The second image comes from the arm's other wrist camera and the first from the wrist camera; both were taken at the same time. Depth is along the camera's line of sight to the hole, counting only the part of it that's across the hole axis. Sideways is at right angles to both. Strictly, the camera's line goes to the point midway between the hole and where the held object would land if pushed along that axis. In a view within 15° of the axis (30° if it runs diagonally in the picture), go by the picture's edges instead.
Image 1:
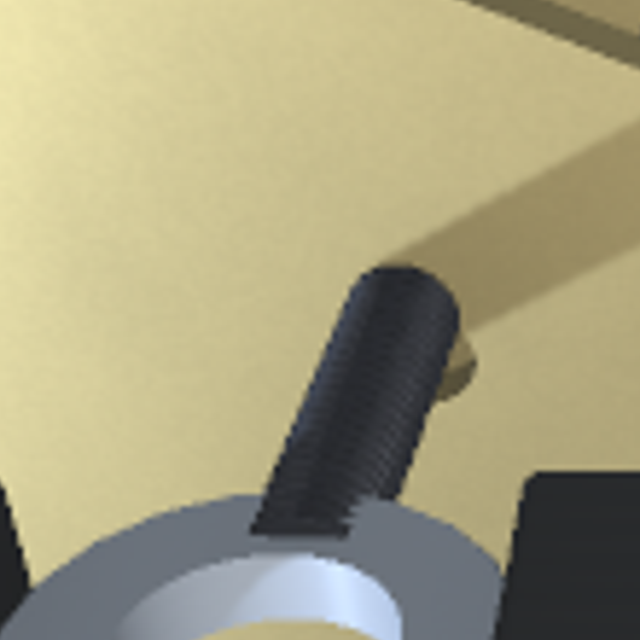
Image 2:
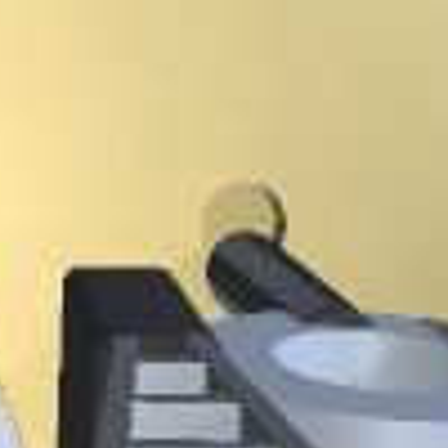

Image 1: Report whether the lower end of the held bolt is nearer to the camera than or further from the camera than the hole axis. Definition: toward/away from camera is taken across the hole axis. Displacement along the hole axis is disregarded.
Nearer
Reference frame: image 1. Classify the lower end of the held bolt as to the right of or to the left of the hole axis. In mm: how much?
Left, 1.7 mm
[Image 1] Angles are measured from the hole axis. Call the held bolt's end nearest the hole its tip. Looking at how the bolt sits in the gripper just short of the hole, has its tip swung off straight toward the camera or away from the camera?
Its tip has swung 4.0° away from the camera.
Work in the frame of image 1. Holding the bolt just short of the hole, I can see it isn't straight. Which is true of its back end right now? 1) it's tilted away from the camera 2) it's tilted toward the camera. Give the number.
2
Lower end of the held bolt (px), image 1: (404, 310)
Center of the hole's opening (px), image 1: (415, 356)
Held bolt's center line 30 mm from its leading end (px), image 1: (297, 584)
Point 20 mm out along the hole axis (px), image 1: (353, 548)
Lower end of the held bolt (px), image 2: (244, 270)
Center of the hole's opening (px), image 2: (243, 225)
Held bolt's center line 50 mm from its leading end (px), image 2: (434, 443)
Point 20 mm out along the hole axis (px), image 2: (305, 258)
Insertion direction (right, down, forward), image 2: [-0.13, 0.01, 0.99]
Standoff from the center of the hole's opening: 0.4 mm
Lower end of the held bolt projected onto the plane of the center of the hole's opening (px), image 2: (243, 269)
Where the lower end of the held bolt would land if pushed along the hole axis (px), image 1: (406, 307)
